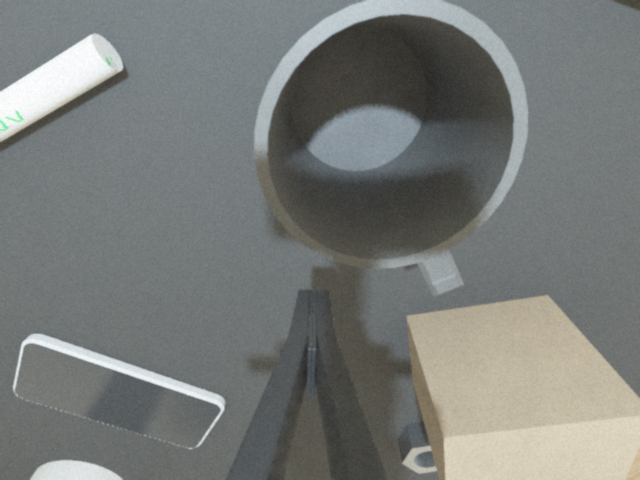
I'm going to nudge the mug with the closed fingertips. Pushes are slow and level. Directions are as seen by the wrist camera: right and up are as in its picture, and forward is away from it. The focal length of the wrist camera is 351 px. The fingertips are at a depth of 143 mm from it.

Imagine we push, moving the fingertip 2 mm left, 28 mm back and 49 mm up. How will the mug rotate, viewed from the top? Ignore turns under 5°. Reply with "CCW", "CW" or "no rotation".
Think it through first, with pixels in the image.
The push goes from [312, 313] to [305, 179].
In the image, it goes mostly up.
The center of mass is at [373, 134]. Projected to the push's height, it's at [387, 159].
The push's line passes left of the center of mass.
Pushing up, left of the center of mass, turns it clockwise.
Answer: CW

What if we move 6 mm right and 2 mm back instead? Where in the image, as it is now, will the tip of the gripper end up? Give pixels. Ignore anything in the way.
[327, 314]

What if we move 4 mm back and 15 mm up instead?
[312, 276]

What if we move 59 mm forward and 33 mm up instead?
[315, 233]
